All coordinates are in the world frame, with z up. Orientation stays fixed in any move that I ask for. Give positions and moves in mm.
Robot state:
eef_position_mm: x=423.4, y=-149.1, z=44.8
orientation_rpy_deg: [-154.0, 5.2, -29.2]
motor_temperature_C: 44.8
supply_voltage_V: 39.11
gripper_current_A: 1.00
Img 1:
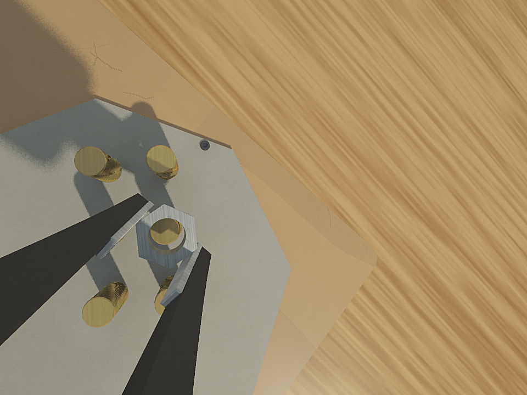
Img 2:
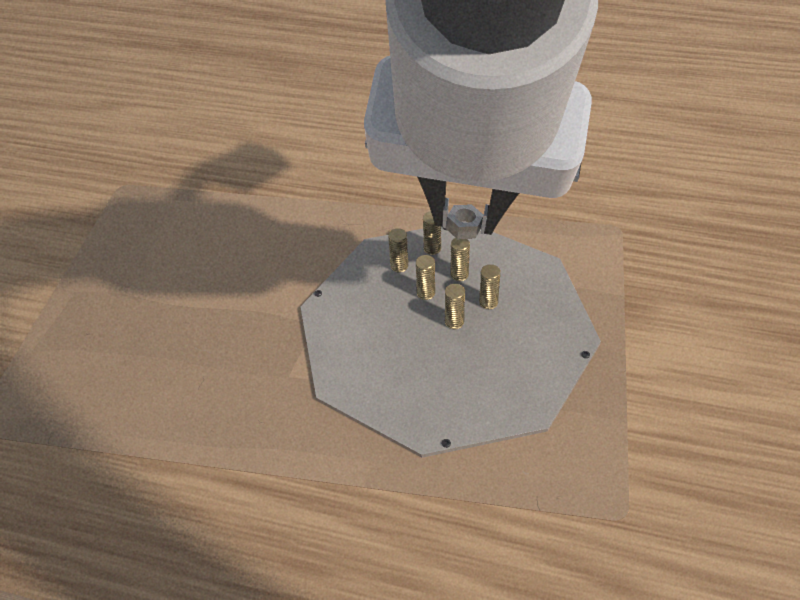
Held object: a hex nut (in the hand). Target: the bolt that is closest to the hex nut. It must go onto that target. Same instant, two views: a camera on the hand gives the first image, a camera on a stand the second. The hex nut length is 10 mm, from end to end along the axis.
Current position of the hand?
x=423.4, y=-149.1, z=44.8
